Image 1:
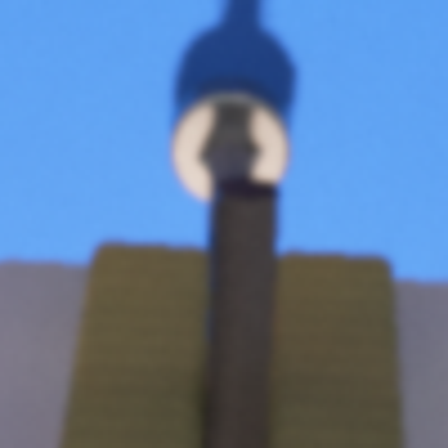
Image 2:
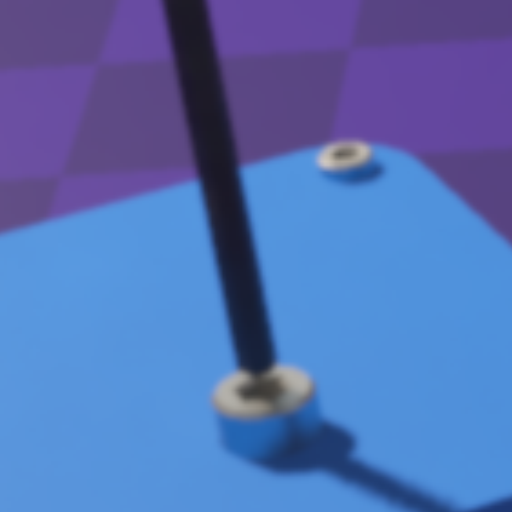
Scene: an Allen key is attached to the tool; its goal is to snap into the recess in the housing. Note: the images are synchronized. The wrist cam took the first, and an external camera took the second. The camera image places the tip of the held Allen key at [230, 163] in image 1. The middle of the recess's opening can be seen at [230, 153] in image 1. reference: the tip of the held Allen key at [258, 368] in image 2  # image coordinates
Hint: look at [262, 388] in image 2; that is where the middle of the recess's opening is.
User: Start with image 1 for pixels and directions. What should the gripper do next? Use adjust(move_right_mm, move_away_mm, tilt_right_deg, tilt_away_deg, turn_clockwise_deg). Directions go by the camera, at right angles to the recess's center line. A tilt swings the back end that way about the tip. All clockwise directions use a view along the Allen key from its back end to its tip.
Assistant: adjust(0.0, -0.1, 0, 0, 20)
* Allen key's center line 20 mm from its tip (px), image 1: [230, 285]
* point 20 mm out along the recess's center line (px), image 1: [230, 273]
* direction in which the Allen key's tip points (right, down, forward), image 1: [0.00, -0.39, 0.92]
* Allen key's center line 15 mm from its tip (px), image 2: [221, 186]
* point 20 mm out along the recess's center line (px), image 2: [214, 145]
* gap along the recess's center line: 1.7 mm
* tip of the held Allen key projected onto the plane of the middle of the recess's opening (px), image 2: [262, 388]
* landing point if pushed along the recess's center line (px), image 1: [230, 154]
